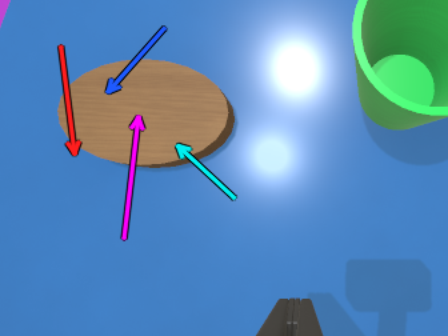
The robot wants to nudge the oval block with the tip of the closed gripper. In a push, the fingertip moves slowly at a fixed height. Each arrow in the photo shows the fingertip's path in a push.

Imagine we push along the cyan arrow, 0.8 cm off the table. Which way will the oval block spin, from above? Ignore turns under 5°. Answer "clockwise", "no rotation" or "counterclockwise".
no rotation
